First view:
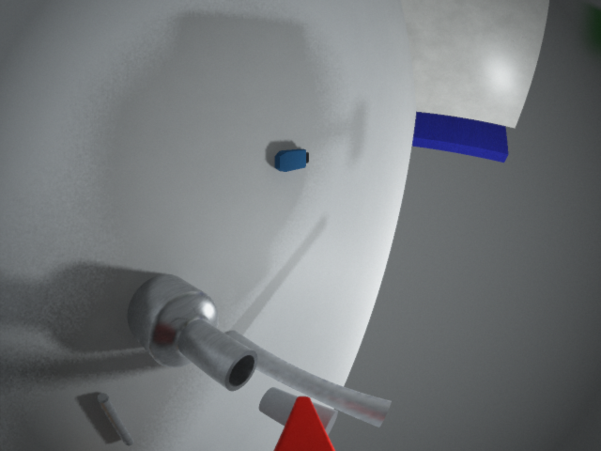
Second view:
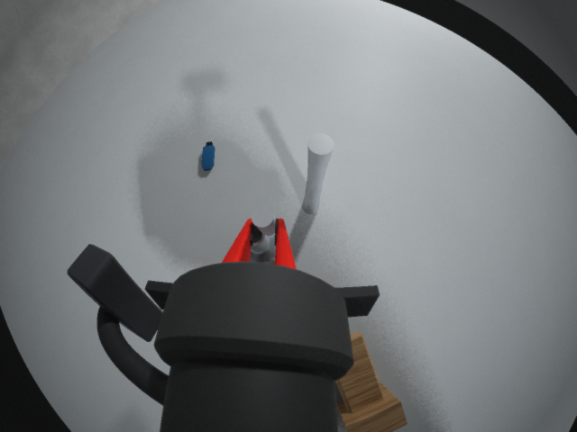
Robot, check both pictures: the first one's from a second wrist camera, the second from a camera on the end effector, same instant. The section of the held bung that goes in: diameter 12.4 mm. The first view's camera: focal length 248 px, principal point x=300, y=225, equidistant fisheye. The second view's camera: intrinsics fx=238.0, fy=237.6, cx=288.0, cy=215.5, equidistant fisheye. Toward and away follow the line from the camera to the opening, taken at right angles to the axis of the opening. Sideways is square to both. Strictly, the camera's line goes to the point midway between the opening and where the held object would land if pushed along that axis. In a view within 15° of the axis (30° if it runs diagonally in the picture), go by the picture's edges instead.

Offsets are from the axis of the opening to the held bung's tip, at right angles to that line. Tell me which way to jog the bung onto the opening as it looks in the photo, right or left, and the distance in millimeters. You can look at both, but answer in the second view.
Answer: Left, 12 millimeters
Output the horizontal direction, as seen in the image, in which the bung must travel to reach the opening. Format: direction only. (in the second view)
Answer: left
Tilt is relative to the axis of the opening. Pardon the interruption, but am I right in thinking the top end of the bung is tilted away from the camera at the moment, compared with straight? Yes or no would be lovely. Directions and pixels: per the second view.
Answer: Yes
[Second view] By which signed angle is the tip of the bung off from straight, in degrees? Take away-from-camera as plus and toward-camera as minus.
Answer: -2°
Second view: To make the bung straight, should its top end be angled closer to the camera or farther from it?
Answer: It should be angled closer to the camera.
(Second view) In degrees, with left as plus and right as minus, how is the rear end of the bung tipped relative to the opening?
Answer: +3°
